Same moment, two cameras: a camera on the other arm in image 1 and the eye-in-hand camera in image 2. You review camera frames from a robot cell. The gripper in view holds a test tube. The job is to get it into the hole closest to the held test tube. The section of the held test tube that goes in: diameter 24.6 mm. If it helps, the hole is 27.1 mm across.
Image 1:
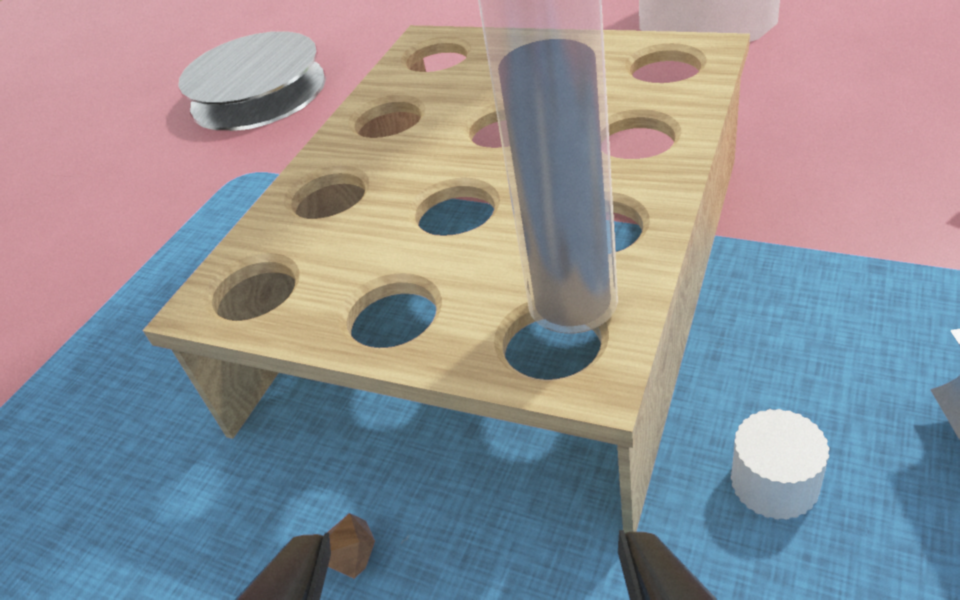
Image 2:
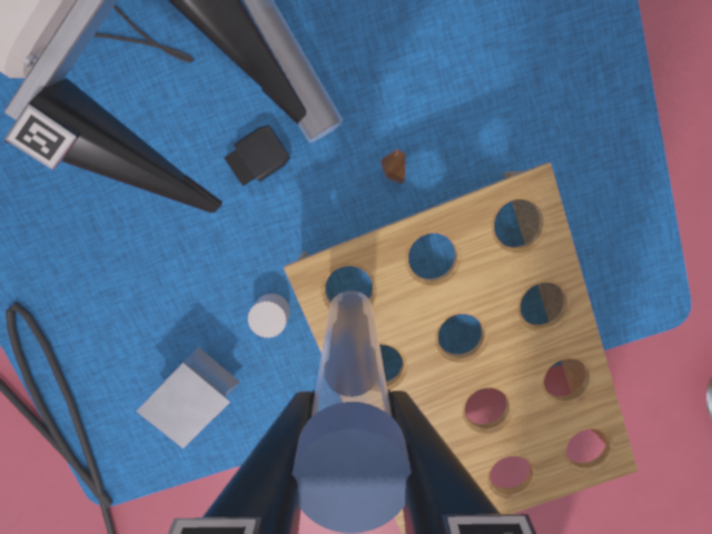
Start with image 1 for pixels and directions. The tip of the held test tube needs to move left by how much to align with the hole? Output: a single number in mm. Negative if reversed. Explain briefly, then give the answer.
Leading end at (572, 303), hole at (550, 336)
Gap along the axis ≈ 2.5 mm
Pushed straight in, it lands at (573, 309)
Its miss has a component of 25.9 px right
Scale that way ≈ 3.67 px/mm
Offset = 25.9 / 3.67 = 7.1 mm
=> 7.1
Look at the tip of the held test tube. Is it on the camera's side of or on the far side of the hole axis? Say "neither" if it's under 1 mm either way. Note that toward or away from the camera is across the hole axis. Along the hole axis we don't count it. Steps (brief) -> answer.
Image 1: leading end at (572, 303), hole at (550, 336)
Image 2: leading end at (351, 311), hole at (348, 290)
Let g be the gap along the axis, d the offset away from image 1's camera, and s the offset to the right in image 1
s ≈ 7.1 mm
In image 1 it looks 8.2 mm out along the axis: 0.68 g + 0.73 d - 0.02 s = 8.2
In image 2 it looks 1.3 mm across the axis (right is positive): 0.7 d - 0.71 s = 1.3
Solving: g = 2.5 mm, d = 9.1 mm
=> far side
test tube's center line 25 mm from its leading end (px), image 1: (565, 233)
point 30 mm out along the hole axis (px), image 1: (539, 253)
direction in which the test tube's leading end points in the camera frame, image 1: [0.15, 0.71, 0.68]
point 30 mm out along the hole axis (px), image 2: (348, 307)
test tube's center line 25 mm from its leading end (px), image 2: (351, 327)
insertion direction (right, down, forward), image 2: [-0.01, -0.21, 0.98]
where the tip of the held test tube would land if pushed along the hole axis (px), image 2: (351, 310)
